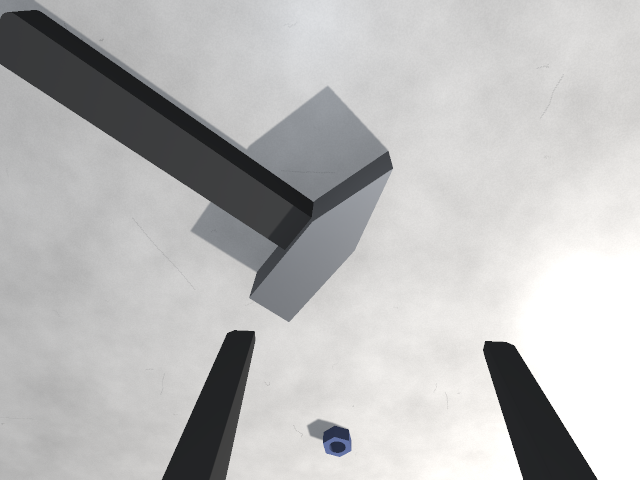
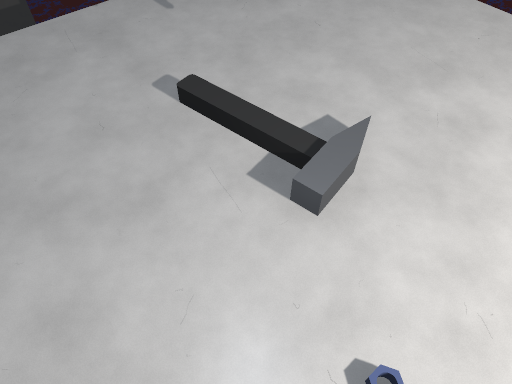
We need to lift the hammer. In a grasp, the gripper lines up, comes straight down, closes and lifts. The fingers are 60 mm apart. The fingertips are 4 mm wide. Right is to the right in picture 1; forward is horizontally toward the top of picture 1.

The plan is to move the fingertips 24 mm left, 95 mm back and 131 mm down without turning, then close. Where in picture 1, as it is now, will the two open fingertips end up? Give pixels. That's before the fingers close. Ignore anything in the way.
[261, 316] and [360, 320]

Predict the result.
The fingers miss it, and close on air.
